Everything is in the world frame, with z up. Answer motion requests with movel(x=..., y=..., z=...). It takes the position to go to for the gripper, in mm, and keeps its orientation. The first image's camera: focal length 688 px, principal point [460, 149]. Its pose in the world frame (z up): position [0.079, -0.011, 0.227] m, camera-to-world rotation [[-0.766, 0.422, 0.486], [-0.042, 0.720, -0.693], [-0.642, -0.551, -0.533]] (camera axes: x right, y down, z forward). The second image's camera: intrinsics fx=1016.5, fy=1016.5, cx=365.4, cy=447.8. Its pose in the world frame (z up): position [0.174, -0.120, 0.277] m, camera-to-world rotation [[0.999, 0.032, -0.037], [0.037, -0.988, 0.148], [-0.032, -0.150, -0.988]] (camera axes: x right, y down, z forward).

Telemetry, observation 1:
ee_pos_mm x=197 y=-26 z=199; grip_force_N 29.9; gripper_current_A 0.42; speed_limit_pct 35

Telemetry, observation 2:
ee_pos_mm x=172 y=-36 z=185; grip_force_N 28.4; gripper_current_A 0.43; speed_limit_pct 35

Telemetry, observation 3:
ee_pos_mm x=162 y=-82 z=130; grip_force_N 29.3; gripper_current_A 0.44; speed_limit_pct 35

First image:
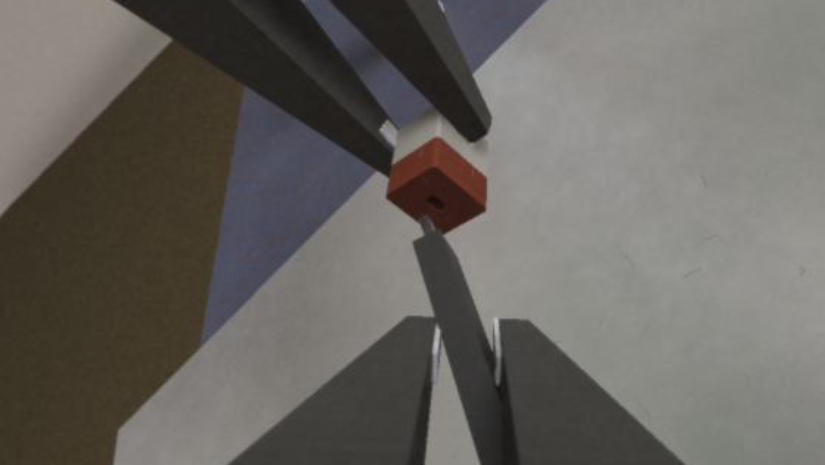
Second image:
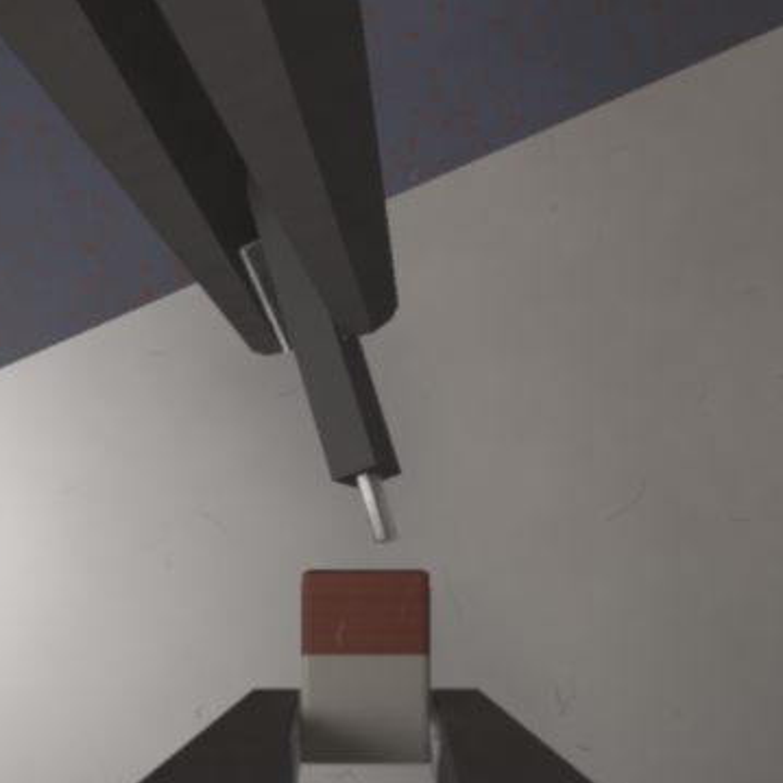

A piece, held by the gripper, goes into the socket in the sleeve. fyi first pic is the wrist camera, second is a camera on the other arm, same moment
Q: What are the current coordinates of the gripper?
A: x=162 y=-82 z=130
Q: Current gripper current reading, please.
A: 0.44 A
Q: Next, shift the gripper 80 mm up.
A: movel(x=162, y=-82, z=210)
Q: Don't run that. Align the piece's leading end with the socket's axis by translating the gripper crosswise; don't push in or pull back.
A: movel(x=159, y=-82, z=130)
